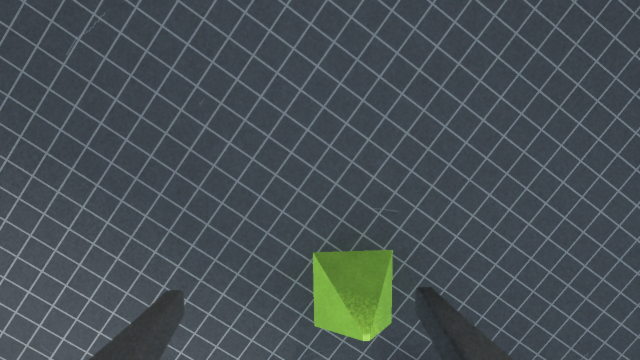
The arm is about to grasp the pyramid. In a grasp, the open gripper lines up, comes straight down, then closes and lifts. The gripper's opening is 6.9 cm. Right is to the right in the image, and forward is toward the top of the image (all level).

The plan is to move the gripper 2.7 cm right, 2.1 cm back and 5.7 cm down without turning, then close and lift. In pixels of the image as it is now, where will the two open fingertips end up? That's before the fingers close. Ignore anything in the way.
(284, 282) and (439, 280)

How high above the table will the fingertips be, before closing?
1.8 cm

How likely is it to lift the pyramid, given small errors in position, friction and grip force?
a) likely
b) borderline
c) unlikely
b
